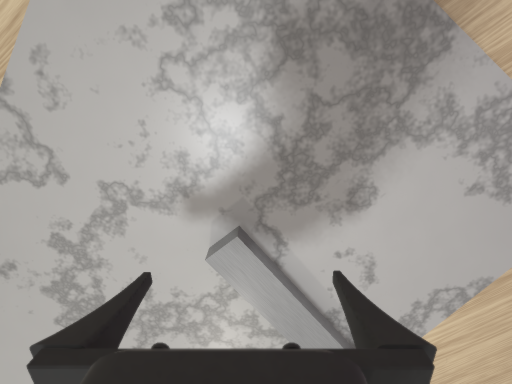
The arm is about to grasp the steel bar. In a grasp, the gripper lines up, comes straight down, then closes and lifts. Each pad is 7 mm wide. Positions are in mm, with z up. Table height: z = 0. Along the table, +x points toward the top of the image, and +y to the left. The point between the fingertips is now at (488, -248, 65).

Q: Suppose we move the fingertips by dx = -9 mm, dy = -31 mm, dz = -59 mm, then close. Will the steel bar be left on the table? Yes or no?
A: Yes
